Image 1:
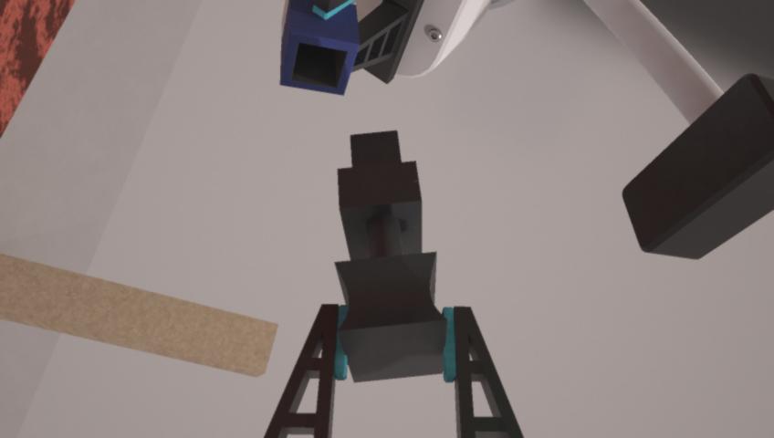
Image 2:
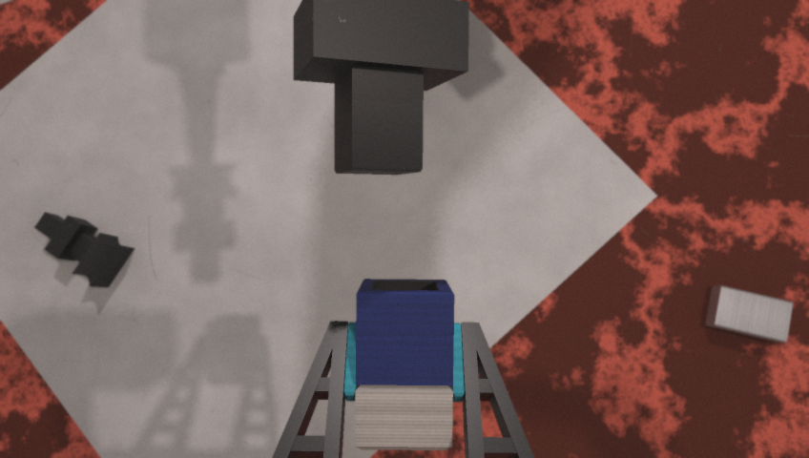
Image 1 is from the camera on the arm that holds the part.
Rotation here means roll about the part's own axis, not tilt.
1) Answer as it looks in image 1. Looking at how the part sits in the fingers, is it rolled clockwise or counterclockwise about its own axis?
Counterclockwise
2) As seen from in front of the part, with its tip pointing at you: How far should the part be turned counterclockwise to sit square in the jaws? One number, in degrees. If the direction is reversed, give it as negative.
+3
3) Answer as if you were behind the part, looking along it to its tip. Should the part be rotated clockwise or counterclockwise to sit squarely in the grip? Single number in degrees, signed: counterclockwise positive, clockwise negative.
-3
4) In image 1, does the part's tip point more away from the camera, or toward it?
Away
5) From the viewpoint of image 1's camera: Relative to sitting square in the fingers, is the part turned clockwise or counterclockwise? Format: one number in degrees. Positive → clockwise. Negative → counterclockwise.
-3
